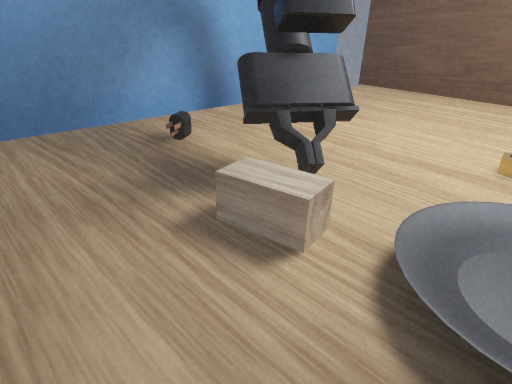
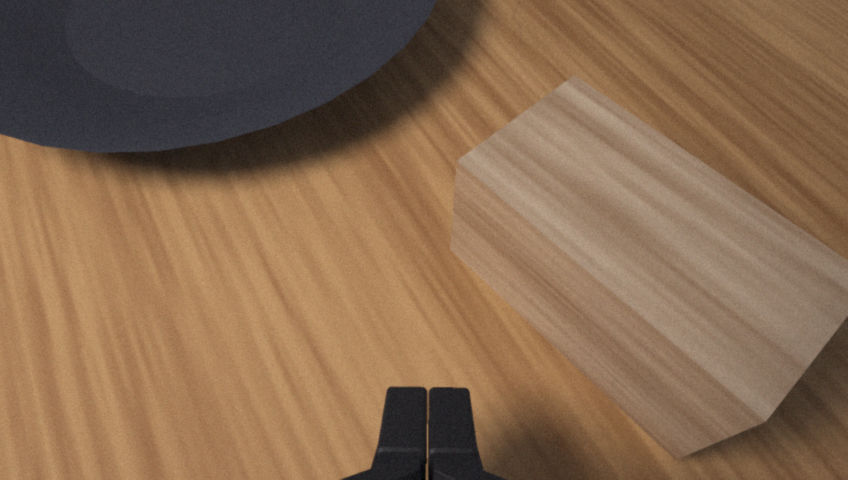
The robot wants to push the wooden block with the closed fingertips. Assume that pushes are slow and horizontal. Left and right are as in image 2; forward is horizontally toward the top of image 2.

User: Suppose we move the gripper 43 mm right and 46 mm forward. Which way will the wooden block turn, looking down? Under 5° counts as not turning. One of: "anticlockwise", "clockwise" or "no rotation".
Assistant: clockwise
